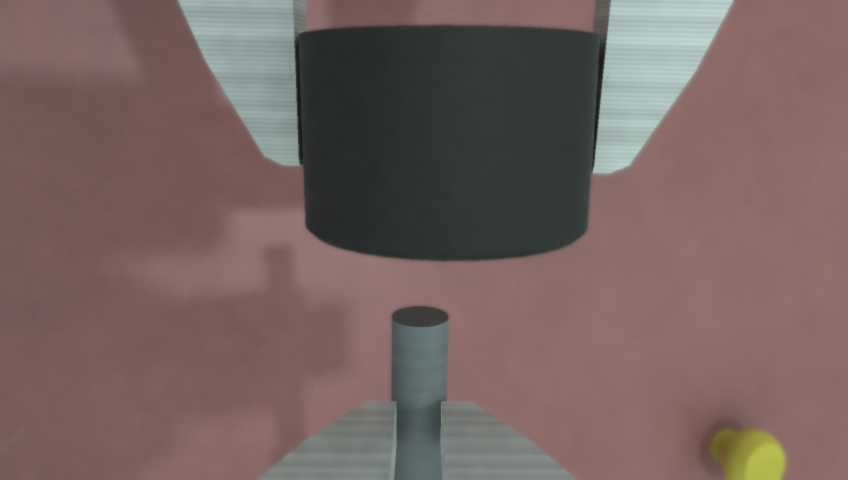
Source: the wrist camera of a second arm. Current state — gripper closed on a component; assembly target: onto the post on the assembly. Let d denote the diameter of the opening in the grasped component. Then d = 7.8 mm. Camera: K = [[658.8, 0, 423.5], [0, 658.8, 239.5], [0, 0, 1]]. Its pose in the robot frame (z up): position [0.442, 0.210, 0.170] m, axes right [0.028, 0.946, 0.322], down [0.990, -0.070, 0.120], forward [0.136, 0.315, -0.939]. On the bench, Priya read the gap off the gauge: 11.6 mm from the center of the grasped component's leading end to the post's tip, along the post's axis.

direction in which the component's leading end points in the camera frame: [-0.01, 0.97, 0.23]
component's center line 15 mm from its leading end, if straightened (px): (448, 100)
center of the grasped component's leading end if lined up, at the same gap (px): (421, 226)
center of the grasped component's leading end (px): (445, 226)
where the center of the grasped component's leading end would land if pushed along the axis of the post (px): (443, 317)
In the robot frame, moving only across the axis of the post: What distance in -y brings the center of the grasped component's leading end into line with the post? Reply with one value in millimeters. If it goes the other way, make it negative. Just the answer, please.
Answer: 2.7
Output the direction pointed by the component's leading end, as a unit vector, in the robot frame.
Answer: [0.99, 0.00, -0.10]
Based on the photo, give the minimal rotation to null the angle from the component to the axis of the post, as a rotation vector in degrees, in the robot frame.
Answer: [0, 2, 0]
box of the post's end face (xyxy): [391, 305, 448, 327]
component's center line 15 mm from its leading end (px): (447, 99)
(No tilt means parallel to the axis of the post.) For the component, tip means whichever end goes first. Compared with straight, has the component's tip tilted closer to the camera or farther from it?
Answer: Closer to the camera.
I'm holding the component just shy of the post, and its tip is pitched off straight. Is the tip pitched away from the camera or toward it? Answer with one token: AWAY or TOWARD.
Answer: TOWARD
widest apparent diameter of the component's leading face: 281 px
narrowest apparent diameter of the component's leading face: 61 px
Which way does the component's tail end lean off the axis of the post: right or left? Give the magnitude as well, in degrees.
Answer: 1° left
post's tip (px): (420, 316)
